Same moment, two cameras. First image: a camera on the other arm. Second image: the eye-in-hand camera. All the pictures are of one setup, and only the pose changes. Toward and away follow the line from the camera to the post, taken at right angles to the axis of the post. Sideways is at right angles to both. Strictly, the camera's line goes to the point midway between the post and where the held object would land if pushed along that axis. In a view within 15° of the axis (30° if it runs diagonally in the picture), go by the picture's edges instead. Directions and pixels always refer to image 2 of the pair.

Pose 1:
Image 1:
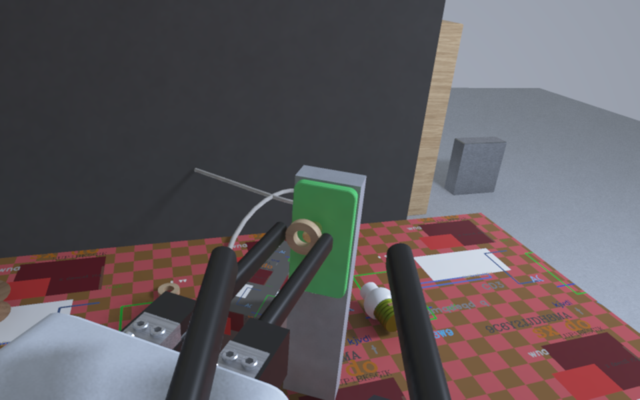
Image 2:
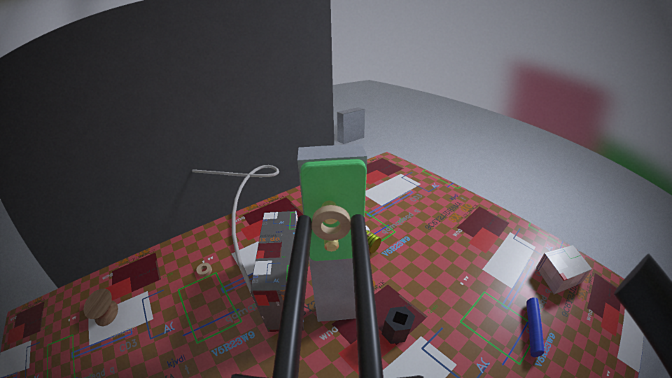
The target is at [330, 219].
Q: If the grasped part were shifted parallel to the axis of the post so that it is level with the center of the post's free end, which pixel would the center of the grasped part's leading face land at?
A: [330, 209]

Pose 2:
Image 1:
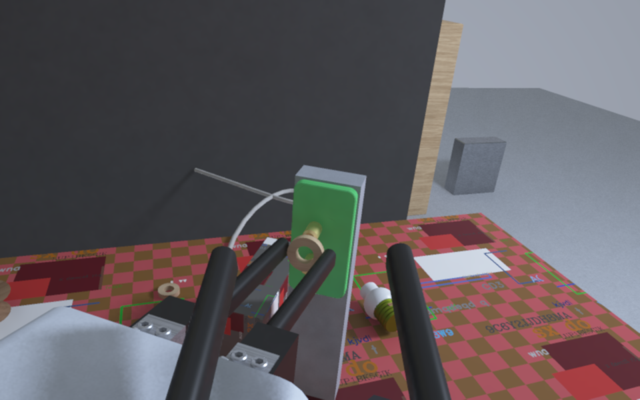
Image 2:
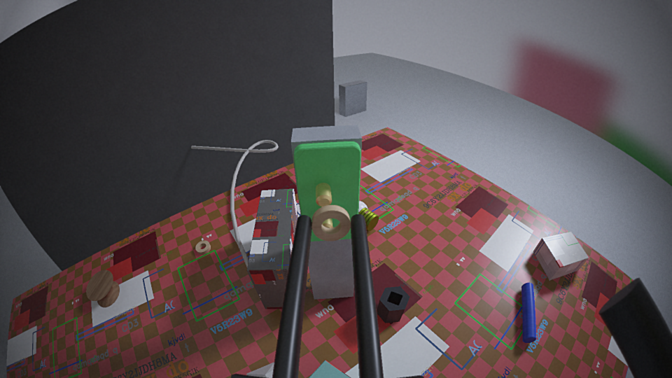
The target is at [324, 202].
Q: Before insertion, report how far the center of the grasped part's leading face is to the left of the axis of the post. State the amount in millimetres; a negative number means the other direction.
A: -3.1
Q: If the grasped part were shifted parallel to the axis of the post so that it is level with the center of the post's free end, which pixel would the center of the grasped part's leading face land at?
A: [329, 202]

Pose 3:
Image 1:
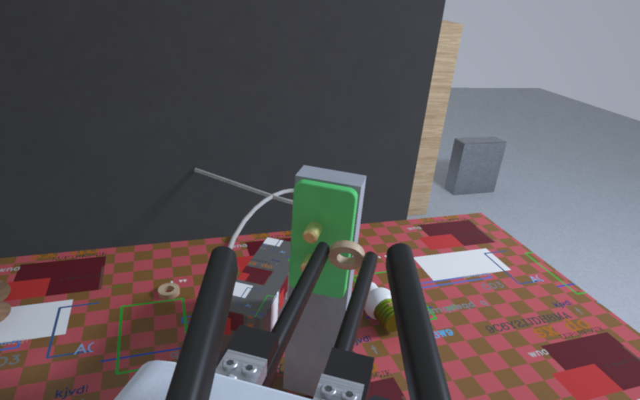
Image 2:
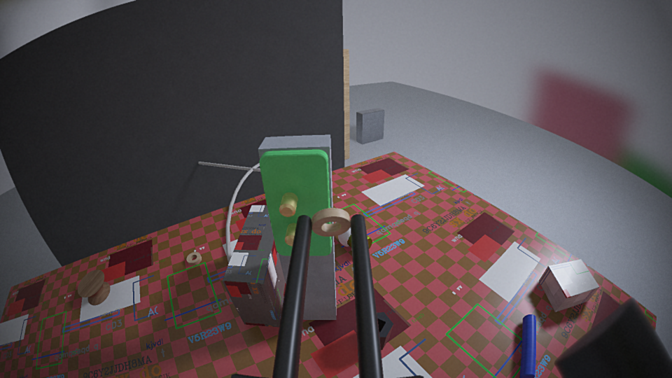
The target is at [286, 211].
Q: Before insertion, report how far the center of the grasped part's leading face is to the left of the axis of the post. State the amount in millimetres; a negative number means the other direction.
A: -25.7
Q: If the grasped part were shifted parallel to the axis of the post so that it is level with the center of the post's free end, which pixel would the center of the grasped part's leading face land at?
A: [330, 212]

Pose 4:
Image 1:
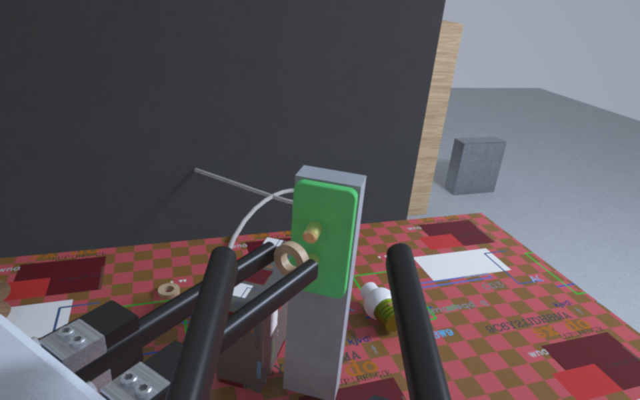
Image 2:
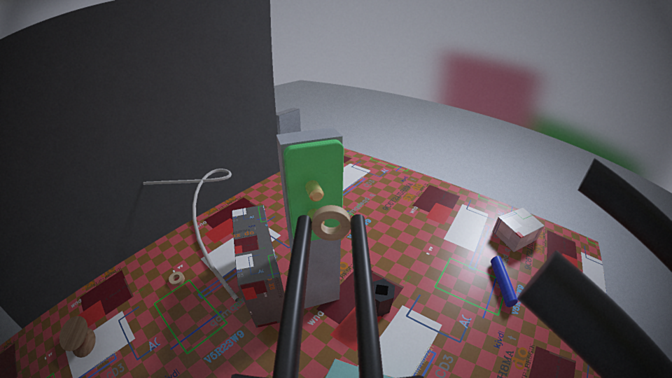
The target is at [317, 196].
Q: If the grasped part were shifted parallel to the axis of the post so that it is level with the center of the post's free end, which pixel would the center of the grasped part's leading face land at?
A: [316, 192]

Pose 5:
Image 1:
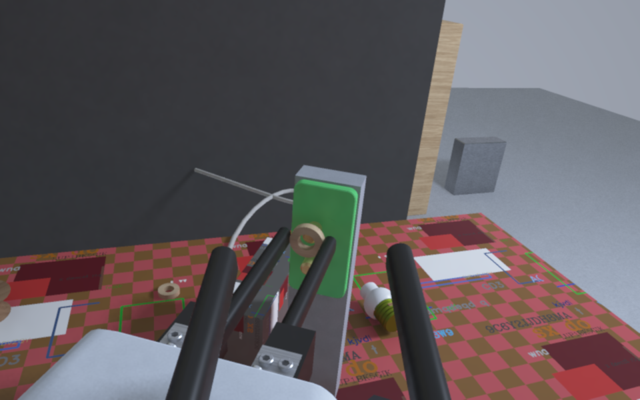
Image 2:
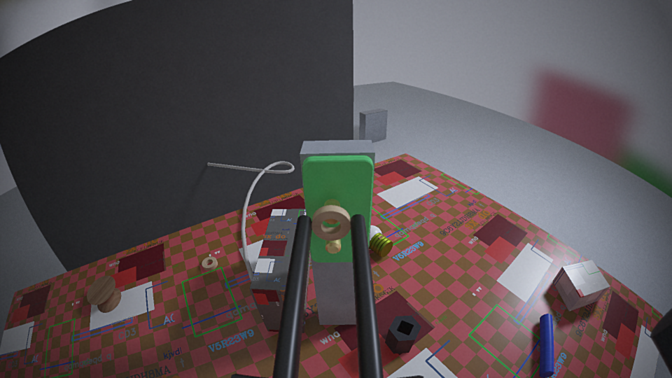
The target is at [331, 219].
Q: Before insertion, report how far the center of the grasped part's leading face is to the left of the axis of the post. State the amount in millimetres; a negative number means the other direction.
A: 0.3
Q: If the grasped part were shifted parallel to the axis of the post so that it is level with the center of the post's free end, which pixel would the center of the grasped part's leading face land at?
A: [331, 219]

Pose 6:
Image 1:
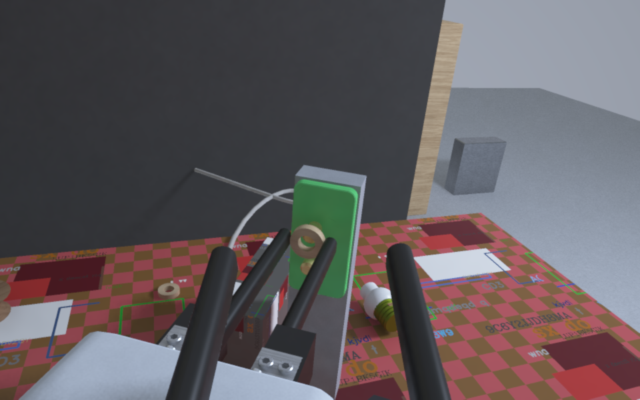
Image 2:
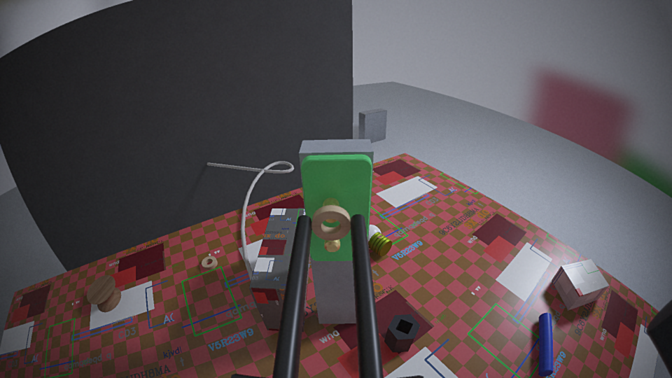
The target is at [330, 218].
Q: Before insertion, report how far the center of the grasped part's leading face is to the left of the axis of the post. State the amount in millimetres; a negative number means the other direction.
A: -0.3
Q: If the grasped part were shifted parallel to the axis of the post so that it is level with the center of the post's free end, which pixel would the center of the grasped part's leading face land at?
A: [331, 218]
